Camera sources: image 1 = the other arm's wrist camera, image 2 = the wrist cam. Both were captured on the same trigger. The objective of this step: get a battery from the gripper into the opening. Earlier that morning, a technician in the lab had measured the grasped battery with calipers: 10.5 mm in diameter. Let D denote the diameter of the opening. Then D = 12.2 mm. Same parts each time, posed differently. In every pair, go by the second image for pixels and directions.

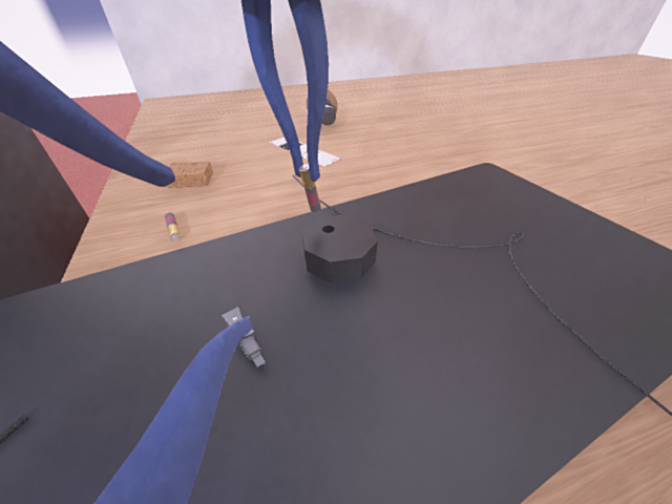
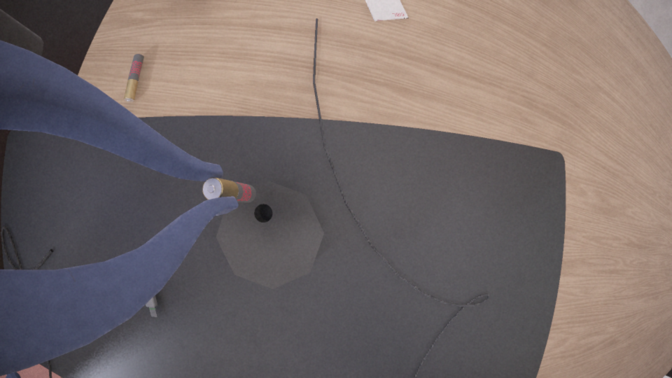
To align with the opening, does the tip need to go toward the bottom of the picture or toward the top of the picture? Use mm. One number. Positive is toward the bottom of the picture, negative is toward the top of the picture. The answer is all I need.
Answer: 12.0
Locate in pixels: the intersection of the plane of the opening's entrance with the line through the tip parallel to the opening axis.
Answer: (253, 194)

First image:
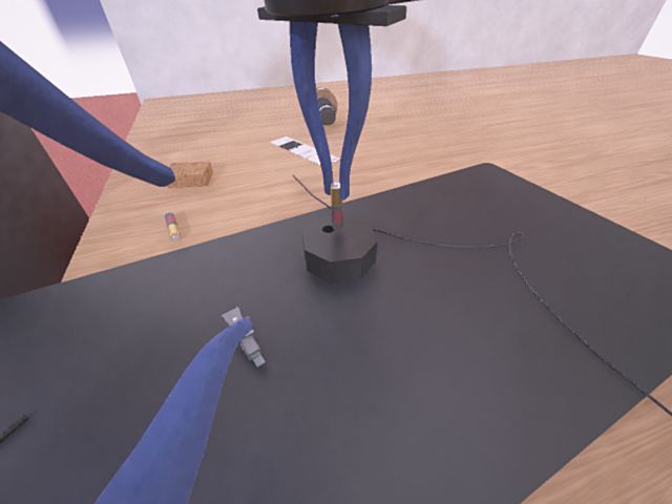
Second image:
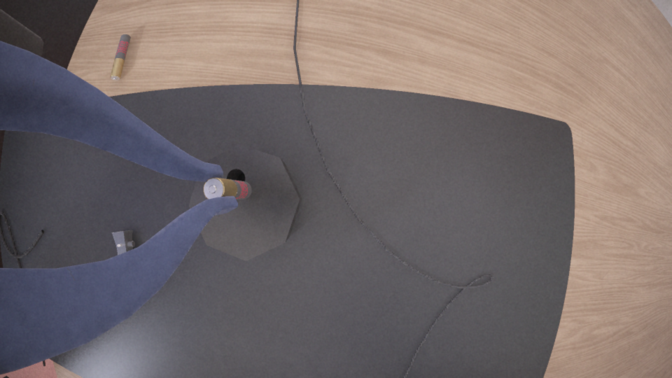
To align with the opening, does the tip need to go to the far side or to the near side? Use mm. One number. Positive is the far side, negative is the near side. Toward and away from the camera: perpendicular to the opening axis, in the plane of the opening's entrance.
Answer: 7.6
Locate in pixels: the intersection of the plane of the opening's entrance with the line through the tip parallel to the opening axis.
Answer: (245, 190)

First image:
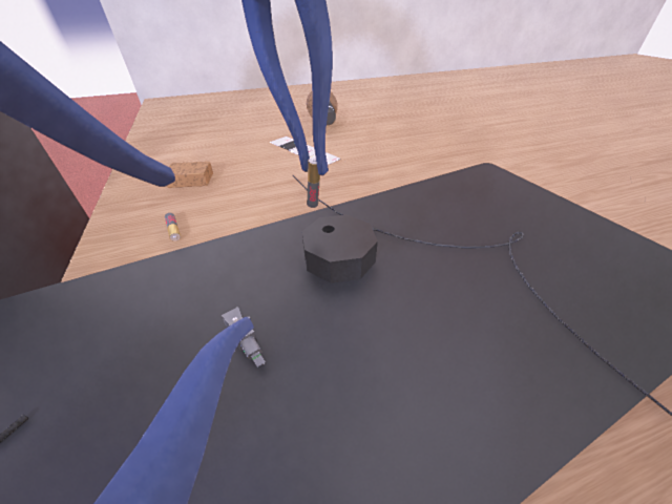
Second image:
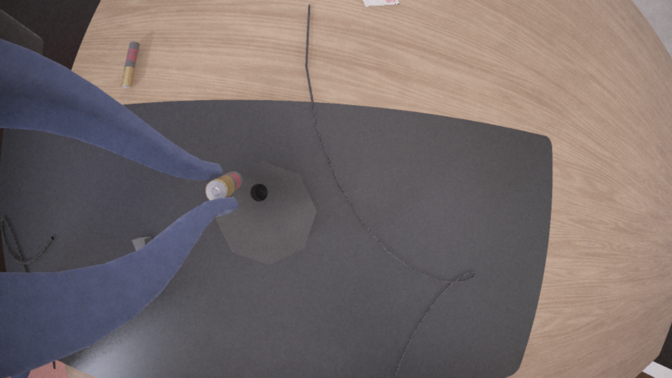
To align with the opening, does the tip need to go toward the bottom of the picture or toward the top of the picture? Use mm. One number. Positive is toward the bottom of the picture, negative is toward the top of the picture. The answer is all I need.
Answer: 8.0
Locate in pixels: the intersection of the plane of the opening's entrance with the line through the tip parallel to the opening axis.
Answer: (242, 180)

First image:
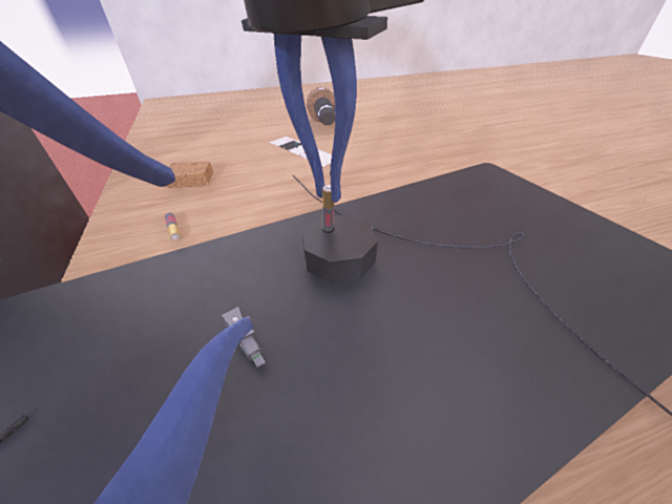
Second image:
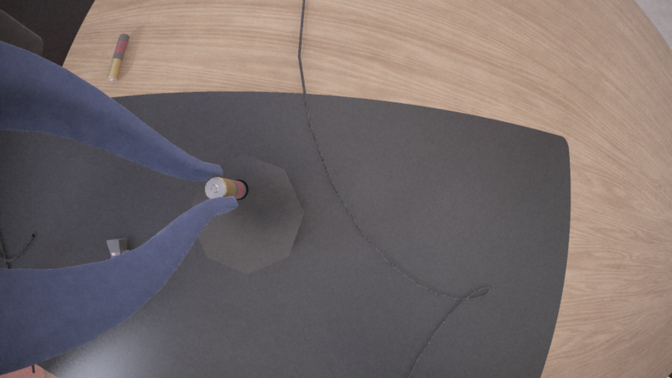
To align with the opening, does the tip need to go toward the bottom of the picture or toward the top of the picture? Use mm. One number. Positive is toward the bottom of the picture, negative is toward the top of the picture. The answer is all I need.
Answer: -0.2
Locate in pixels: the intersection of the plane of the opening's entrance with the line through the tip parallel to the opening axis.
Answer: (238, 190)
